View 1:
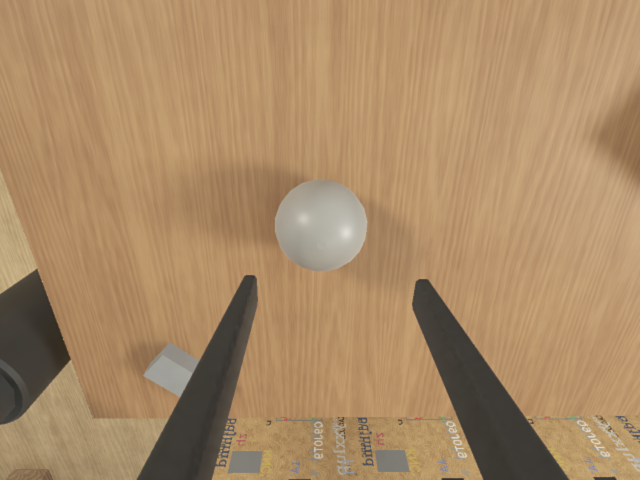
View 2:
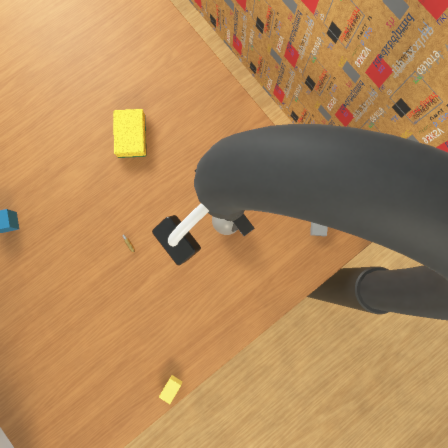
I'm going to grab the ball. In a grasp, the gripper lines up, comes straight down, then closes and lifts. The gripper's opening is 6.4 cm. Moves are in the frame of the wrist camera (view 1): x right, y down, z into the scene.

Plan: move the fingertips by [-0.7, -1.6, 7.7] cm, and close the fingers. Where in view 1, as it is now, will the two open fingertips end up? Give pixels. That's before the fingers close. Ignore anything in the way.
[267, 247] and [370, 249]

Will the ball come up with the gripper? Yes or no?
Yes
